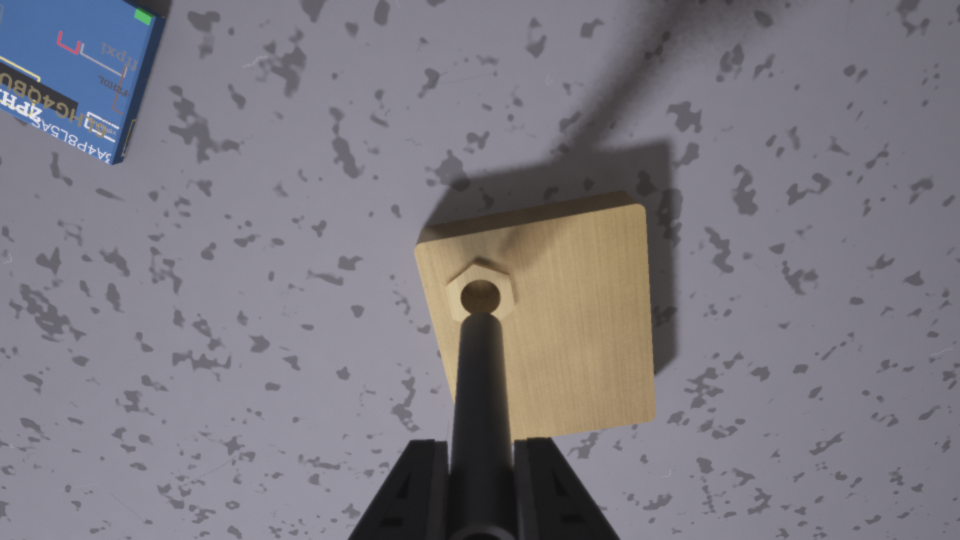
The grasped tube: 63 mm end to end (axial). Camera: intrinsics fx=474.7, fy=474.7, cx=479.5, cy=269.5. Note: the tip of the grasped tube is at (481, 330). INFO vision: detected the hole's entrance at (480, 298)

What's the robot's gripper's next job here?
Shift the grasped tube 2.5 mm nearer to the camera. Then push it straight in.
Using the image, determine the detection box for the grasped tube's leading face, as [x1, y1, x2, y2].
[460, 312, 502, 348]
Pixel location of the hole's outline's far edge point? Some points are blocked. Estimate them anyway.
(481, 315)
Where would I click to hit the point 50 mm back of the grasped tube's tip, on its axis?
(481, 478)
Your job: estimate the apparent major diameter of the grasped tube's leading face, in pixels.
42 px
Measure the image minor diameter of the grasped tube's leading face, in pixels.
36 px
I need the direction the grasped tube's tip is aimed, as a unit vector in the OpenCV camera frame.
[0.00, -0.42, 0.91]
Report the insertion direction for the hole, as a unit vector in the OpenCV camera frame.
[-0.01, -0.40, 0.92]
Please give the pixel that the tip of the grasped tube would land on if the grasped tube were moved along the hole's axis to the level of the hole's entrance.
(480, 305)
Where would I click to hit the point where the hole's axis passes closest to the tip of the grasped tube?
(481, 322)
